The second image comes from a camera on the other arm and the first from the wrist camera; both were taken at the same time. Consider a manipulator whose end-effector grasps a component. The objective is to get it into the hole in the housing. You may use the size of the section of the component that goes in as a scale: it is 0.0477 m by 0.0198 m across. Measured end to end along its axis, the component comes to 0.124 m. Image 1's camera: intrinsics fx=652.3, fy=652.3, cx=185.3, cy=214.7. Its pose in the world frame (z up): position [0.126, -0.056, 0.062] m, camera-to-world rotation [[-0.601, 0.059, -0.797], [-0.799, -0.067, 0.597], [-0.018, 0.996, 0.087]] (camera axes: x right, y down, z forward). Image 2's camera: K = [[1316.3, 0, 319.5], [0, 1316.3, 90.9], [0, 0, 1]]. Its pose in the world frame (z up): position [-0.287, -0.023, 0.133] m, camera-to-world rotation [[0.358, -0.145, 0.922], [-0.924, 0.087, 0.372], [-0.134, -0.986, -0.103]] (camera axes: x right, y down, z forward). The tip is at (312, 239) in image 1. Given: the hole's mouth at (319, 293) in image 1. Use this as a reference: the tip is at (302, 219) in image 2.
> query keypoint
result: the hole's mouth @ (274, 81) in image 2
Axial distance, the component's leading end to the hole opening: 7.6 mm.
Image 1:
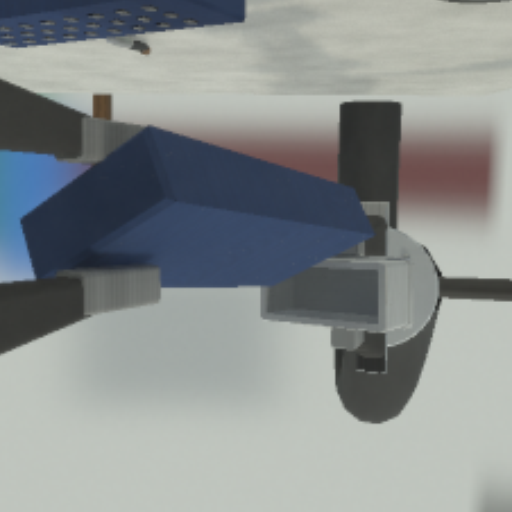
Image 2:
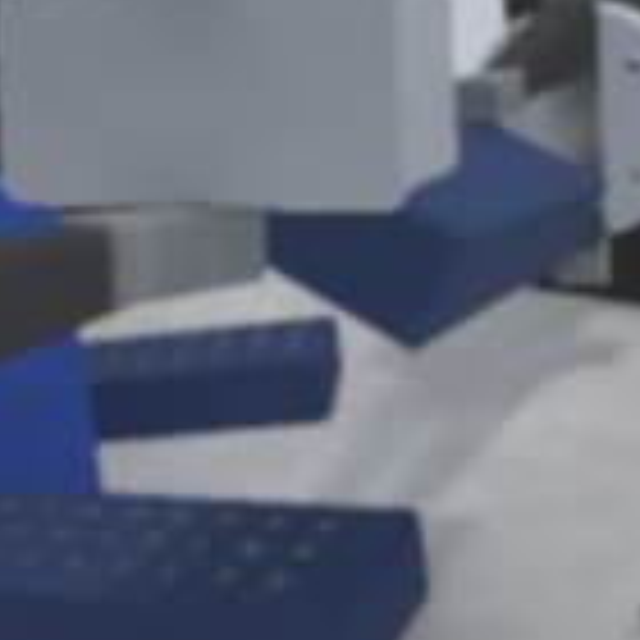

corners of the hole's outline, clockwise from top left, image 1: (266, 264), (378, 270), (378, 324), (266, 313)
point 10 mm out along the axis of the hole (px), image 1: (308, 294)
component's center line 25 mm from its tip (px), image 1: (282, 235)
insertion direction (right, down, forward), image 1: [0.60, 0.03, 0.80]
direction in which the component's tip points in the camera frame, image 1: [0.59, 0.08, 0.80]
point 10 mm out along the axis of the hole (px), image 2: (300, 77)
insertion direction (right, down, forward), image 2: [-0.37, 0.06, -0.93]
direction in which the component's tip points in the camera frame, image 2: [-0.38, 0.00, -0.93]
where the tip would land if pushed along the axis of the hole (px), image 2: (282, 227)
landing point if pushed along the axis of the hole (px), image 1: (320, 239)
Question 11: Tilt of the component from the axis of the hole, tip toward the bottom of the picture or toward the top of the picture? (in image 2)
up
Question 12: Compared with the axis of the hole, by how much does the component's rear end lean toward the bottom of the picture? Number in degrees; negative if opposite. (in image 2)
3.2
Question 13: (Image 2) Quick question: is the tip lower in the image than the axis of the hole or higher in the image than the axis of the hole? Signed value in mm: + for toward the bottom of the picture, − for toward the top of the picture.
21
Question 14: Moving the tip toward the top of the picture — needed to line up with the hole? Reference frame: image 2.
yes
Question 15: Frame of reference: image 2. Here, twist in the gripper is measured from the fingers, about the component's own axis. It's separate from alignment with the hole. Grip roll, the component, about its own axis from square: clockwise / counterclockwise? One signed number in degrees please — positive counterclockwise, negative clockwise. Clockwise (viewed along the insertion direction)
26.6
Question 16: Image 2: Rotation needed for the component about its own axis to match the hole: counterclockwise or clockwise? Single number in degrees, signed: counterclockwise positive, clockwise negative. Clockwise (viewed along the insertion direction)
-26.7
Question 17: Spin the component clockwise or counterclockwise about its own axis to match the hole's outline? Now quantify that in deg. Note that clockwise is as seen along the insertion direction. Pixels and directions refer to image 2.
26.7° clockwise
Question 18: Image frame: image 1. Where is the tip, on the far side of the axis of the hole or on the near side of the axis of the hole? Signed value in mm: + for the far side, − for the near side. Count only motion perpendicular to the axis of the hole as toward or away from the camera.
-3
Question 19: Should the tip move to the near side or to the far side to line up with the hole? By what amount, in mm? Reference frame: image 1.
3 mm to the far side
